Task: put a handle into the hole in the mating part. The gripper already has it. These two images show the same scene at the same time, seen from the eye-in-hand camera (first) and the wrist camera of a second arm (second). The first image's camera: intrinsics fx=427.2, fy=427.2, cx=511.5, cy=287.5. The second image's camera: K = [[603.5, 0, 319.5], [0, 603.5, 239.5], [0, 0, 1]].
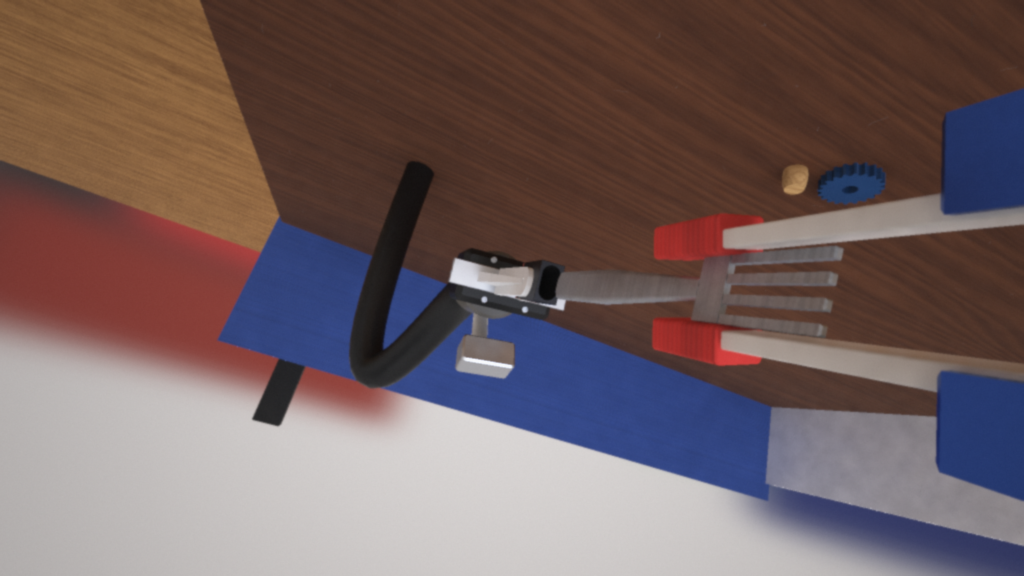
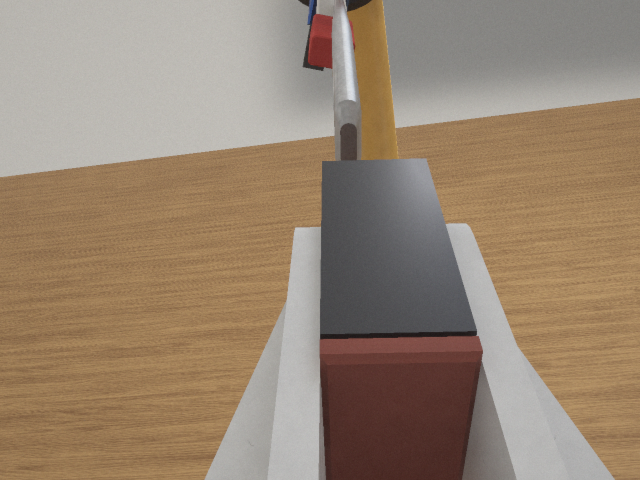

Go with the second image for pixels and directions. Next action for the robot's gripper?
Move the handle 2.7 mm right and 2.7 mm away from the camera. Then slide it straight in.
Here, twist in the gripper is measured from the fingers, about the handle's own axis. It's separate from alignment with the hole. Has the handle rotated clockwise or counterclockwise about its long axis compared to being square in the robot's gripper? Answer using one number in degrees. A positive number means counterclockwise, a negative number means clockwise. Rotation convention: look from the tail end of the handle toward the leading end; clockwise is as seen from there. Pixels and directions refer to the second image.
-13.1
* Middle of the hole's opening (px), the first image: [549, 282]
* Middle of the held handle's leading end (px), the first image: [559, 285]
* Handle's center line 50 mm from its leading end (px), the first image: [603, 286]
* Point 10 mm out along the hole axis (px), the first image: [555, 282]
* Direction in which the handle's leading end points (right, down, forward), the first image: [-0.26, -0.01, 0.97]
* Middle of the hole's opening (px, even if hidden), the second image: [372, 228]
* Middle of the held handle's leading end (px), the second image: [348, 144]
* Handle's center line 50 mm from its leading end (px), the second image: [342, 57]
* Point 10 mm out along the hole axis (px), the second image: [368, 195]
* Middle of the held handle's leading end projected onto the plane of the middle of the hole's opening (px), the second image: [353, 215]
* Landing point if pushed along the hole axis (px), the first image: [544, 285]
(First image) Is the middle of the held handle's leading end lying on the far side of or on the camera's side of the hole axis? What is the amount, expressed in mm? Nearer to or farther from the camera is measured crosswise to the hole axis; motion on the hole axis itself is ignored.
Camera's side, 3.5 mm
